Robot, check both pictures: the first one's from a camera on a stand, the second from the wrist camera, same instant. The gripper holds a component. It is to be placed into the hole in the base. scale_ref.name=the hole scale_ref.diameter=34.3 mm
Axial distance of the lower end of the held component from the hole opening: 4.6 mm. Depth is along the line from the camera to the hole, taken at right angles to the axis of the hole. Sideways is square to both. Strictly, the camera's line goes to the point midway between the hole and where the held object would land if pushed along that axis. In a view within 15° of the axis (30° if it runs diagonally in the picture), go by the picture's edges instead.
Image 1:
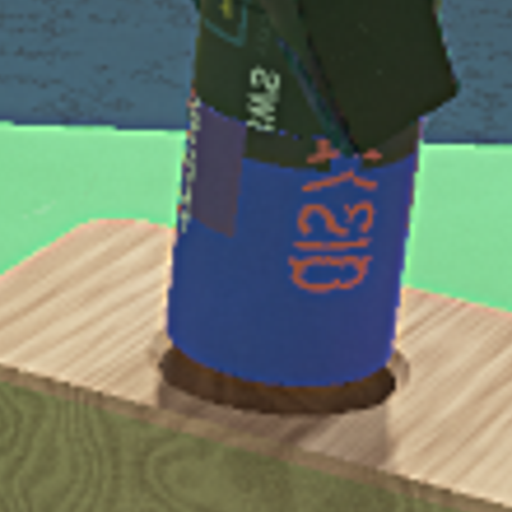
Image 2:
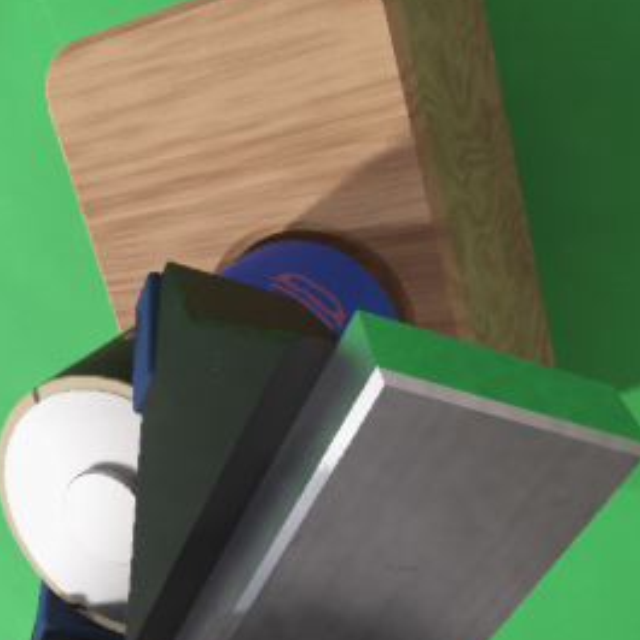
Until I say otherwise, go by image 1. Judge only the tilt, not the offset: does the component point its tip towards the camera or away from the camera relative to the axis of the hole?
away

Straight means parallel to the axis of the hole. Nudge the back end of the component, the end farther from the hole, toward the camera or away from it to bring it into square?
Away from it
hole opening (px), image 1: [277, 361]
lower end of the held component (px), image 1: [277, 336]
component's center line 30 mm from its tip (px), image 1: [300, 151]
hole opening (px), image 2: [305, 328]
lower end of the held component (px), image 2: [303, 335]
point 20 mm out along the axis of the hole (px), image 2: [259, 375]
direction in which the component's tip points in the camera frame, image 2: [0.47, -0.30, 0.83]
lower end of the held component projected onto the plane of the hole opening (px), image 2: [312, 325]
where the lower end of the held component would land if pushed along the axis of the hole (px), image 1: [275, 365]

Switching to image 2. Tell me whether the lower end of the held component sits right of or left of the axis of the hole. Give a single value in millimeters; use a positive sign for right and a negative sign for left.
1
